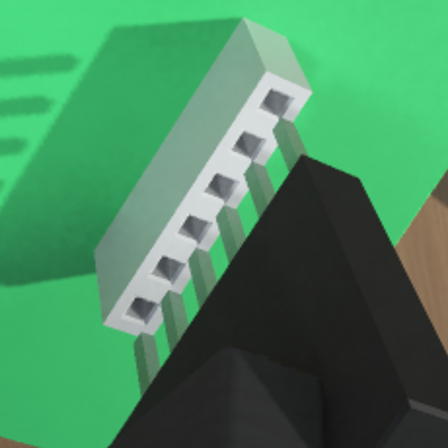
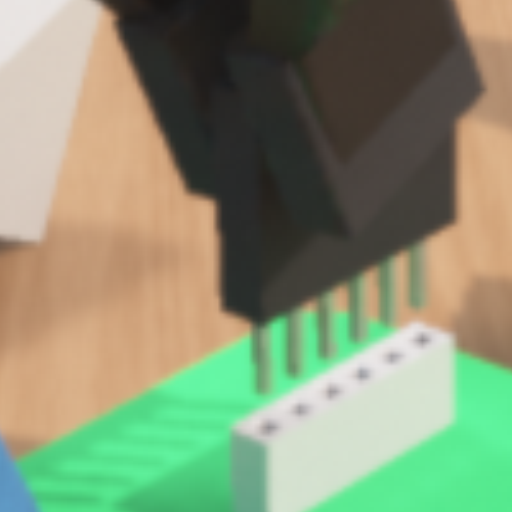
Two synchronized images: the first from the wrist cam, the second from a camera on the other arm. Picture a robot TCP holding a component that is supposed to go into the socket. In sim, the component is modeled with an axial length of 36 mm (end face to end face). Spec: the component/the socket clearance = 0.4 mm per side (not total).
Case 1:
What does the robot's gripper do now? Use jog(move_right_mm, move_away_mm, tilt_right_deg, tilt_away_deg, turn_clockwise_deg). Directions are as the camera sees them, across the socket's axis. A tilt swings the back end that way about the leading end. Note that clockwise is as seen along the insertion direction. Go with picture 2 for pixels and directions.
jog(0.1, -0.1, 0, 0, 0)
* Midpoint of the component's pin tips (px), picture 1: (212, 235)
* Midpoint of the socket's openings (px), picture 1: (206, 209)
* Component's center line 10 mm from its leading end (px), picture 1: (233, 311)
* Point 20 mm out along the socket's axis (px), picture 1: (250, 367)
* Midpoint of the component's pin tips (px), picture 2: (342, 348)
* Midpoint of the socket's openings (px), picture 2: (344, 381)
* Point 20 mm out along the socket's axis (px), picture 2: (340, 215)
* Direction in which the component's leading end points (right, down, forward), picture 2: [0.07, 0.89, 0.46]
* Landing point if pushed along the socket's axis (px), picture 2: (342, 380)
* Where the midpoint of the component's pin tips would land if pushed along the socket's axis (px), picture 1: (205, 208)
